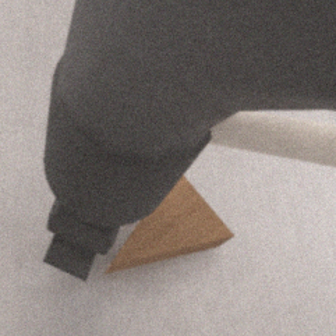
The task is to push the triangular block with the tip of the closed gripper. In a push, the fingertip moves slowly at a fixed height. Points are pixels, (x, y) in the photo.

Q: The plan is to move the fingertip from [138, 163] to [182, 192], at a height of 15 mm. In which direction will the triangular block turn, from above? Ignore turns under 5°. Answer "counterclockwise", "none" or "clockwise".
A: clockwise
